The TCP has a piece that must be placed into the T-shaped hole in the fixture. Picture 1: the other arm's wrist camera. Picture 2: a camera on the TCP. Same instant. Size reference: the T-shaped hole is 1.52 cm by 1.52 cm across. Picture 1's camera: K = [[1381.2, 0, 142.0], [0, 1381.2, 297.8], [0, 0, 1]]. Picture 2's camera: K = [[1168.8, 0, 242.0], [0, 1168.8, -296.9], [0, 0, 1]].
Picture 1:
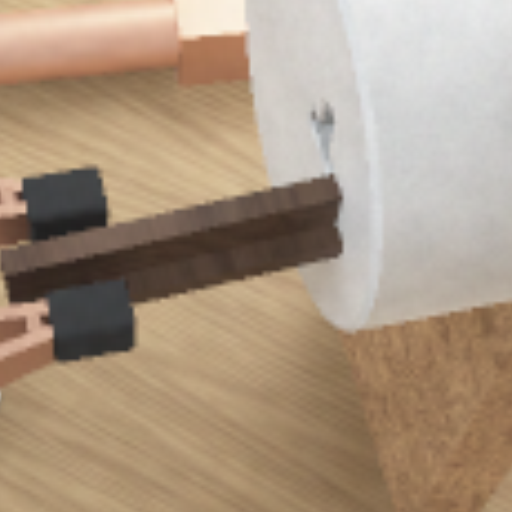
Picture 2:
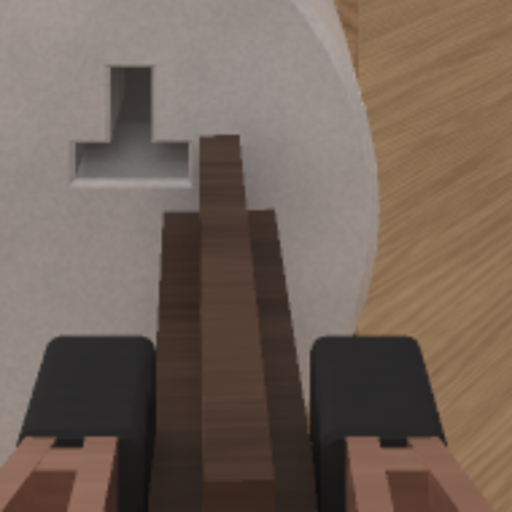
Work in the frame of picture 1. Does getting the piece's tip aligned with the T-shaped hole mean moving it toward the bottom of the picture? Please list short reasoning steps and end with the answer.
Tip at x=333, y=205, T-shaped hole at x=324, y=131
Gap along the axis ≈ 0.5 mm
Pushed straight in, it lands at x=336, y=205
Its miss has a component of 74.6 px toward the bottom of the picture
Scale that way ≈ 5.15 px/mm
Offset = 74.6 / 5.15 = 14.5 mm
Final answer: No
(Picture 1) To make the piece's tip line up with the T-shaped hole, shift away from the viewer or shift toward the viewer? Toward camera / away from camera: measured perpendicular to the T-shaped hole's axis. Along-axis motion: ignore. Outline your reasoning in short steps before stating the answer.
Picture 1: tip at x=333, y=205, T-shaped hole at x=324, y=131
Picture 2: tip at x=219, y=190, T-shaped hole at x=131, y=125
Let g be the gap along the axis, d the offset away from picture 1's camera, and s the offset downward in picture 1
s ≈ 14.5 mm
In picture 1 it looks 0.7 mm out along the axis: 0.97 g + 0.25 d - 0.01 s = 0.7
In picture 2 it looks 5.3 mm out along the axis: 0.38 g + 0.88 d + 0.27 s = 5.3
Solving: g = 0.5 mm, d = 1.3 mm
Final answer: Toward
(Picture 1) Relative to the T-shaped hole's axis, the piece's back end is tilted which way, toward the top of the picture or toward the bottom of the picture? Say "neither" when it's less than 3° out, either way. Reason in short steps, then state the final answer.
Tip at x=333, y=205
50 mm back along its center line: x=85, y=263
If it were straight, that would be at x=82, y=253
The difference has a component of 9.9 px toward the bottom of the picture
At about 5.23 px/mm, that's 9.9 / 5.23 = 1.9 mm
Its back end leans asin(1.9 / 50) = 2° that way, so its tip points toward the top of the picture
Final answer: neither
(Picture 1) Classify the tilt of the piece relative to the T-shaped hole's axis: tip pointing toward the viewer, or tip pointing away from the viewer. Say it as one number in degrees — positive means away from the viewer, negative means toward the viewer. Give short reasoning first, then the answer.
If it were straight, the piece would be seen about 76° from end-on
It's seen about 75° from end-on
Its back end leans 76 - 75 = 1° toward the viewer, so its tip points away from the viewer
Final answer: 1
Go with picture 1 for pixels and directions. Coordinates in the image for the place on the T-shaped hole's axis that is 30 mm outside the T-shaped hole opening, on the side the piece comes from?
x=173, y=159
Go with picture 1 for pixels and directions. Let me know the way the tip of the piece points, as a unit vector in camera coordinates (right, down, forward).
[0.97, -0.23, 0.12]
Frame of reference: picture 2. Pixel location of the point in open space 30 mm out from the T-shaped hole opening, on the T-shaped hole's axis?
x=104, y=236
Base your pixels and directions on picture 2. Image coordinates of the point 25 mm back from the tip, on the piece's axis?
x=224, y=291
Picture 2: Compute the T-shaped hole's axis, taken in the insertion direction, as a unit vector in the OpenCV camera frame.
[0.00, -0.04, 1.00]
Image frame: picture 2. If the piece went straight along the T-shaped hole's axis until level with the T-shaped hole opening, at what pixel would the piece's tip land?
x=219, y=188
